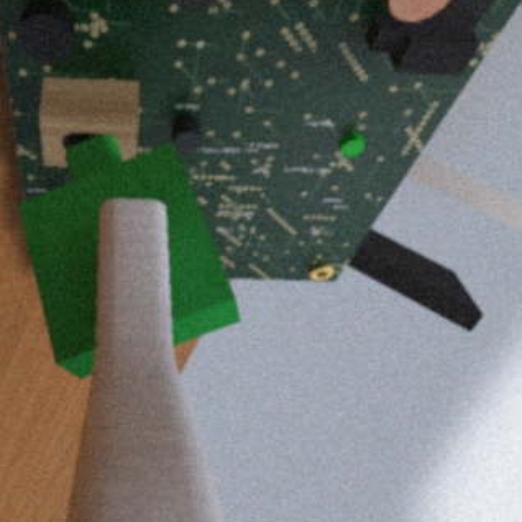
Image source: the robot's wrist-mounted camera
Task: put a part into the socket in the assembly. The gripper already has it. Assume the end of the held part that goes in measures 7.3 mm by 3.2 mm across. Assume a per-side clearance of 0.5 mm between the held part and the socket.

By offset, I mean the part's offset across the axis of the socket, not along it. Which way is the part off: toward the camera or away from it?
Toward the camera, 6.1 mm.

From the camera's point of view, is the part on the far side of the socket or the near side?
The near side

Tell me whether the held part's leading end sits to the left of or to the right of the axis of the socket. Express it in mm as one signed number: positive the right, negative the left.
0.0

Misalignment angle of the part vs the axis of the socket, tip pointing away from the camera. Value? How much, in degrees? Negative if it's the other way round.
-5

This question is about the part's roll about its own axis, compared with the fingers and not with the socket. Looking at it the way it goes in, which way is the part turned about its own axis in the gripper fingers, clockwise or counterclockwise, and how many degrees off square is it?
20° counterclockwise

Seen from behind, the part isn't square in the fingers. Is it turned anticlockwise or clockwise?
anticlockwise

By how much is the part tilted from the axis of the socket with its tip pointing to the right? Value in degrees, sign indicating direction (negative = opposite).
-16

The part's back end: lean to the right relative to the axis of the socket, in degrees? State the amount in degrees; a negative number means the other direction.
16

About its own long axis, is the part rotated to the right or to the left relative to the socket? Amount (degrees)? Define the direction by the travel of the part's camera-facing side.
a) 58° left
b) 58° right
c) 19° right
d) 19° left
d

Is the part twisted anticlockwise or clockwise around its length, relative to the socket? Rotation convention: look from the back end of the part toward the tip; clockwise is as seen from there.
anticlockwise

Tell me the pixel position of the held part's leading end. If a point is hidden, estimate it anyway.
(89, 146)

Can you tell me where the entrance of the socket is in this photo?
(89, 143)

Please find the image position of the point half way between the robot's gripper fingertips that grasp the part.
(126, 263)

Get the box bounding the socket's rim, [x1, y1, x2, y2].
[61, 132, 116, 154]

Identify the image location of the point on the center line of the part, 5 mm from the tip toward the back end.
(98, 175)

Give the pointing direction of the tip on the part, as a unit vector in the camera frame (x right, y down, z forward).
[-0.28, -0.86, 0.43]

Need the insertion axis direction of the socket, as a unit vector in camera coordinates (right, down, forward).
[-0.01, -0.84, 0.54]

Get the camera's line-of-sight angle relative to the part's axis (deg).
52°

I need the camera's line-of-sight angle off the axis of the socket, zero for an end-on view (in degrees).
44°

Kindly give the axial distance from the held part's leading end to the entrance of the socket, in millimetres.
6.7 mm

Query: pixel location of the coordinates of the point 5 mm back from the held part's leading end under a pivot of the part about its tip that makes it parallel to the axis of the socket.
(88, 173)
